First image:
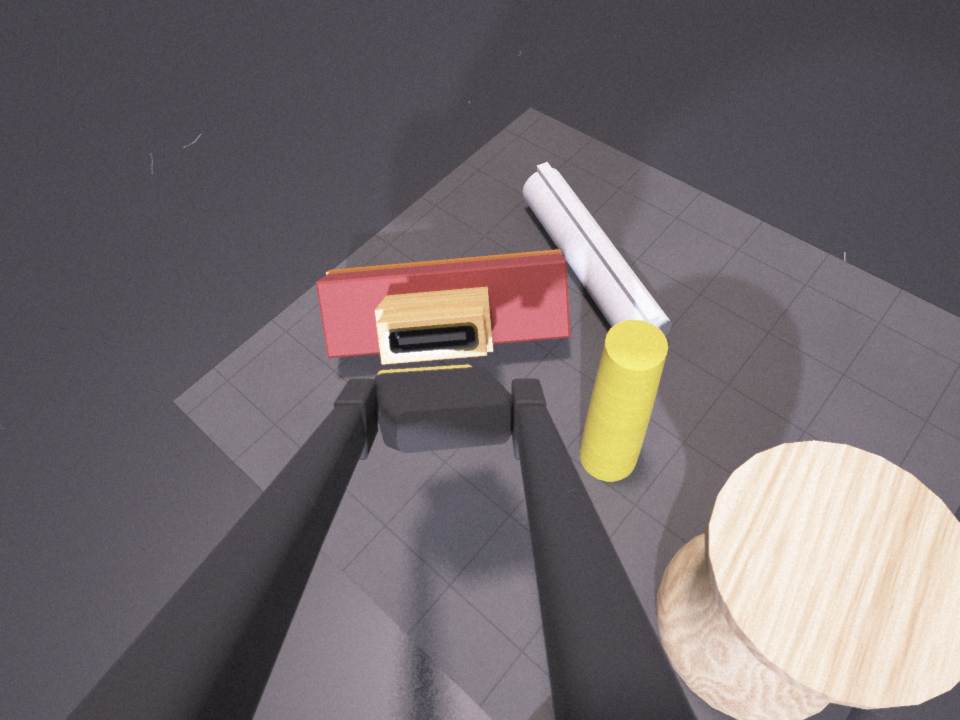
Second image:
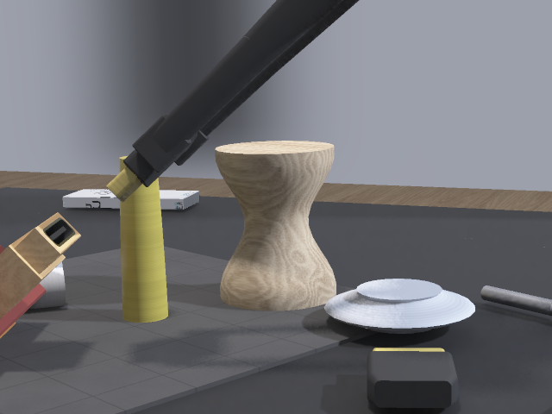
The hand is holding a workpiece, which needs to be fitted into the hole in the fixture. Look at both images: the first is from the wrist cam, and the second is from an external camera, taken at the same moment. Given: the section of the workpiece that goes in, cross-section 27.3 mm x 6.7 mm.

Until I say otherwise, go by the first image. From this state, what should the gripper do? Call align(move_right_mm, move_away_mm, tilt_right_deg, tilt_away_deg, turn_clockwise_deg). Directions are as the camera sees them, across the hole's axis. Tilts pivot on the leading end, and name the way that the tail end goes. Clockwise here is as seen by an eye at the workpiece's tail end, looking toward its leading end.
align(-1.3, -4.4, -13, 5, -5)
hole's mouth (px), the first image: (431, 339)
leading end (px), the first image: (425, 378)
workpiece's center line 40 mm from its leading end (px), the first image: (453, 426)
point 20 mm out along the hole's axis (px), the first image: (427, 356)
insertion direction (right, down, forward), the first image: [0.00, -0.28, 0.96]
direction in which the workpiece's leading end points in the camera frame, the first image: [-0.24, -0.25, 0.94]
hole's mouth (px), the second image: (59, 231)
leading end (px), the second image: (114, 194)
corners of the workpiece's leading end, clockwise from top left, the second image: (105, 185), (111, 191), (123, 202), (117, 198)
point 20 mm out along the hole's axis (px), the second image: (94, 198)
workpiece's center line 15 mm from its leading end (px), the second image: (141, 168)
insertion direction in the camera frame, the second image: [-0.72, 0.67, 0.14]
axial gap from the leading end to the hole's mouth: 26.9 mm
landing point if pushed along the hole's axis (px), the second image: (67, 240)
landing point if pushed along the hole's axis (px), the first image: (432, 353)

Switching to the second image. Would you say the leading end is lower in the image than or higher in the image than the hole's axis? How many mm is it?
lower, 4.6 mm

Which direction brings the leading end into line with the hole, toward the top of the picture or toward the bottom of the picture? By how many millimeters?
up, 4.6 mm
